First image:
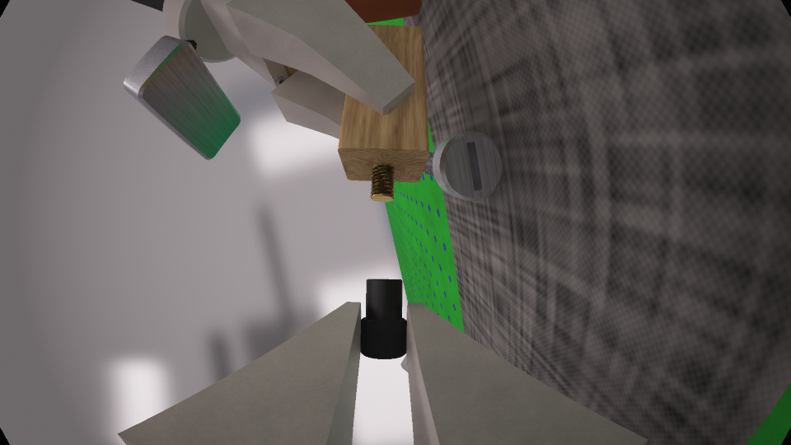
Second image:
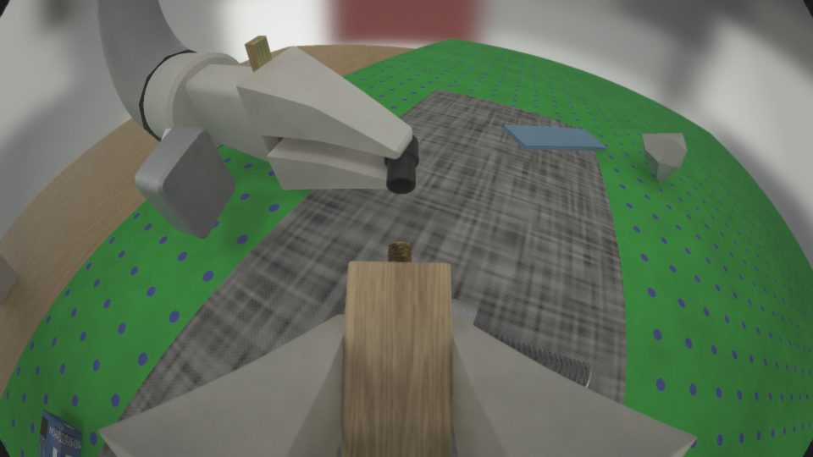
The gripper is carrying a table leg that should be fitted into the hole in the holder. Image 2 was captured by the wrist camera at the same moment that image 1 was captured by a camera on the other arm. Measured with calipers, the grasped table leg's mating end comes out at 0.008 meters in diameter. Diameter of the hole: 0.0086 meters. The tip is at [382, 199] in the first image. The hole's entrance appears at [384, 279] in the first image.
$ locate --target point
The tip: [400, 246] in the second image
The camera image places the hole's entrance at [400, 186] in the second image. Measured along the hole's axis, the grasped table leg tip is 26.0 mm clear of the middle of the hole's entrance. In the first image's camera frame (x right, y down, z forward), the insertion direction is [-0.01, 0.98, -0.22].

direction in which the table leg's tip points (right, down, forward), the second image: [0.01, -0.87, 0.49]
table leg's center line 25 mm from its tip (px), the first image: [385, 133]
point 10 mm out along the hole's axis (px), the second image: [400, 207]
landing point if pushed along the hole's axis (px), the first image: [380, 279]
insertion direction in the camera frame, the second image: [0.00, -0.87, 0.50]
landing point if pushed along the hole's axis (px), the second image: [401, 184]
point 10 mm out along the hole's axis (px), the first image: [385, 247]
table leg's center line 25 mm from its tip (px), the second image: [398, 322]

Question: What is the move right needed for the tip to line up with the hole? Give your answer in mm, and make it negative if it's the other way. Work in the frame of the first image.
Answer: 1.3

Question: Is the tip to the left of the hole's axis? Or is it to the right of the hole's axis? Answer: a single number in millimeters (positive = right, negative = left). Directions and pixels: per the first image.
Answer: -1.3

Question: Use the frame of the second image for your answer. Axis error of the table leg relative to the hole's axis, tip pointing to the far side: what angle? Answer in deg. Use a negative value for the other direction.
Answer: -1
